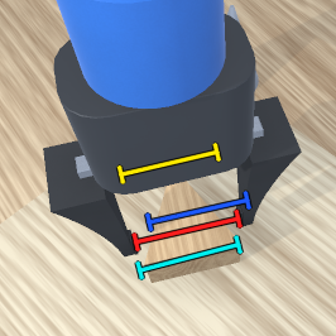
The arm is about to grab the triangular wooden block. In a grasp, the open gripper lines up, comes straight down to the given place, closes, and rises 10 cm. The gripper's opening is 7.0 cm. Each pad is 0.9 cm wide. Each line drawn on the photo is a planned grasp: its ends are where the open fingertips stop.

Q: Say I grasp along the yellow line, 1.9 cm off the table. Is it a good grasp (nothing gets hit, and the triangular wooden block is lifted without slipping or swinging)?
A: No.
